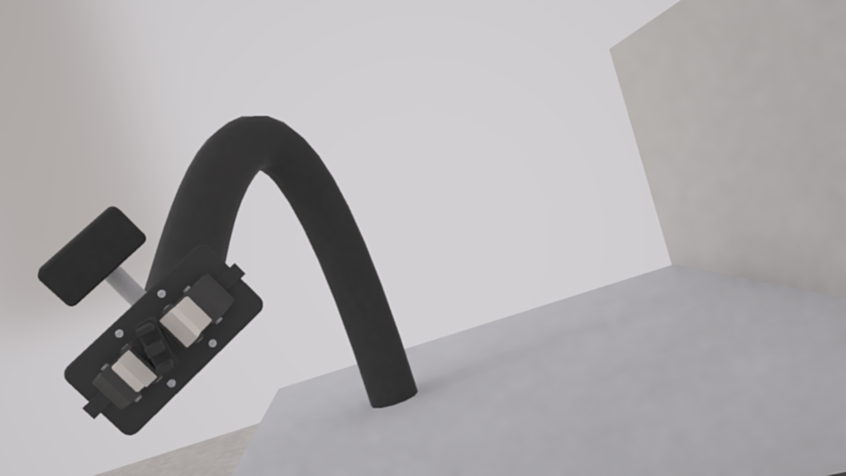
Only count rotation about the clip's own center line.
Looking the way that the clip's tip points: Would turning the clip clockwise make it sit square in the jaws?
yes
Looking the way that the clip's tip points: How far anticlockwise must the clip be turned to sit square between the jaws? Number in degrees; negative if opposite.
-17
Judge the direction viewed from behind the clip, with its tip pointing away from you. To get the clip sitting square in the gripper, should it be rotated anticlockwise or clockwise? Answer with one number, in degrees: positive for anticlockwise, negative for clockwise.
-17
